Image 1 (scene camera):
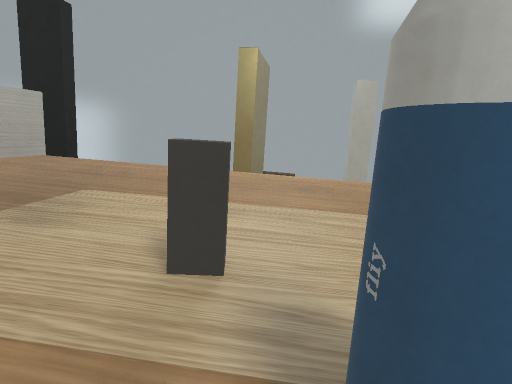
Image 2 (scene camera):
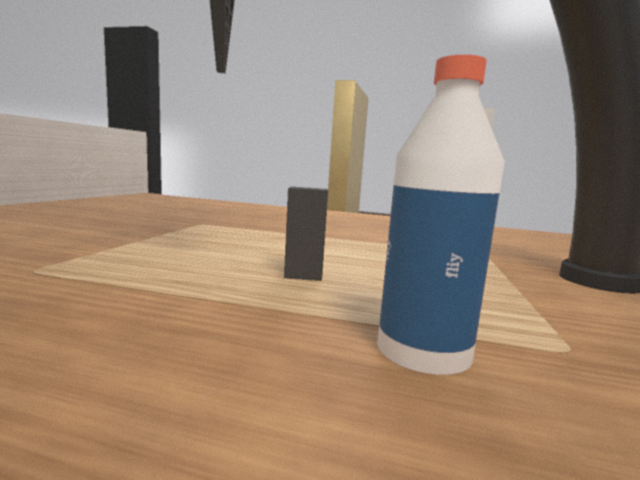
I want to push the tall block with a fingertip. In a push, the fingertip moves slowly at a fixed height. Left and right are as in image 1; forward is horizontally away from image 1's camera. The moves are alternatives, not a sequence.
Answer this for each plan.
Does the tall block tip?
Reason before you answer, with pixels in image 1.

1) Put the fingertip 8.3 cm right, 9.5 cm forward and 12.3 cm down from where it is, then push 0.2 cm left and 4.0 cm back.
Center of mass: [199, 206]
Path: [211, 161] to [201, 166]
The push is 8.0 cm up, and the edge of the base is 1.5 cm past the center of mass.
Tipping takes table friction over about 0.2, and most tables have more.
Answer: Yes.

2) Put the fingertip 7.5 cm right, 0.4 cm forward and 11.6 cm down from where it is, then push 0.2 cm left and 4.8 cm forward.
Center of mass: [199, 206]
Path: [177, 163] to [190, 157]
The push is 8.7 cm up, and the edge of the base is 1.6 cm past the center of mass.
Tipping takes table friction over about 0.2, and most tables have more.
Answer: Yes.
